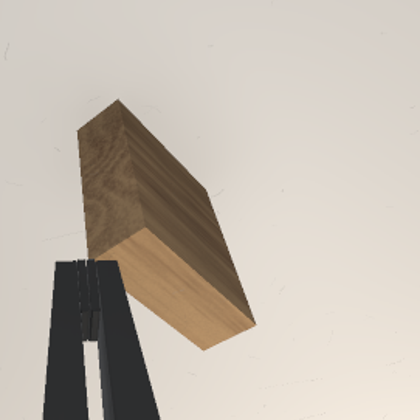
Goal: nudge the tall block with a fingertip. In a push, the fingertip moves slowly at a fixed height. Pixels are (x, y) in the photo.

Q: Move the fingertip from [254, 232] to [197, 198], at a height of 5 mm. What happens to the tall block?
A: It slides along with almost no turn.
